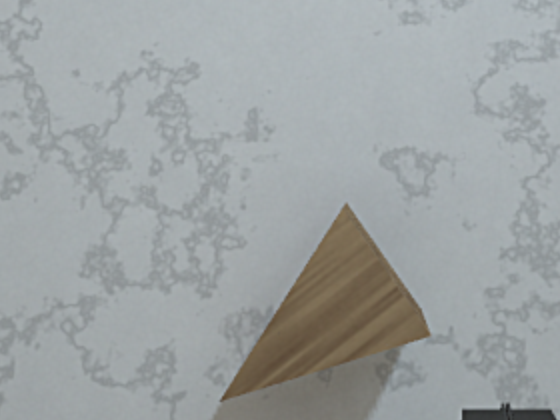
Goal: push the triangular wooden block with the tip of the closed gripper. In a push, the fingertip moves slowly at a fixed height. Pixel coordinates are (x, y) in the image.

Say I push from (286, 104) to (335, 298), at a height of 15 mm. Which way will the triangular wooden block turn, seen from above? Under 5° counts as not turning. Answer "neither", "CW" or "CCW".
CW
